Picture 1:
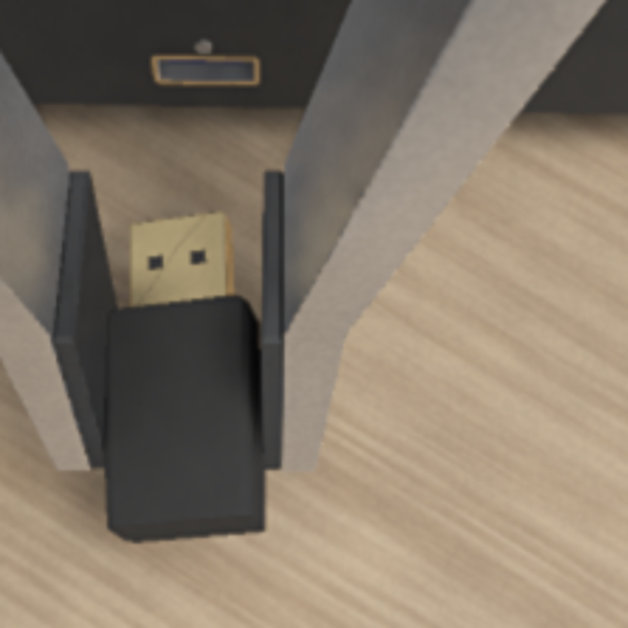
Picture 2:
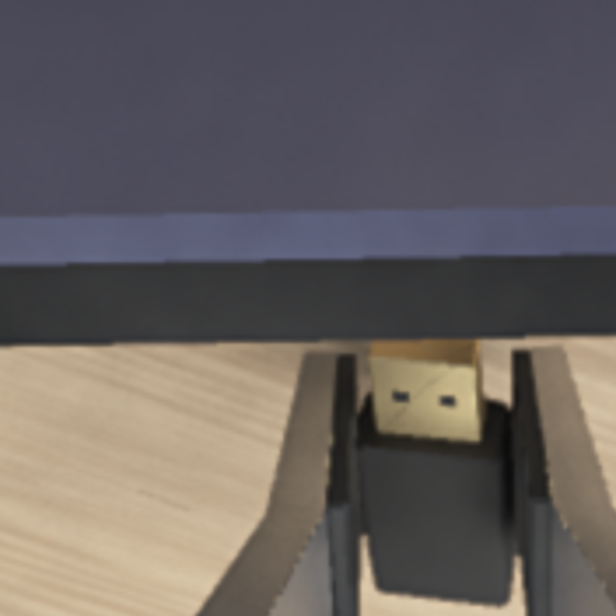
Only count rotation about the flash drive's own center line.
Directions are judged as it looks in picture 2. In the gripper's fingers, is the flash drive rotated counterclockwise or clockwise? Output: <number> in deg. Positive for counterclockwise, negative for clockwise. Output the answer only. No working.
-11

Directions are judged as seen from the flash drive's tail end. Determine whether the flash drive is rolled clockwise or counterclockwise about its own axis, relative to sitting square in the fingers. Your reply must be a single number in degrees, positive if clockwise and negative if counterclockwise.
-11

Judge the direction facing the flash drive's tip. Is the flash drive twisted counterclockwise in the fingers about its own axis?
No
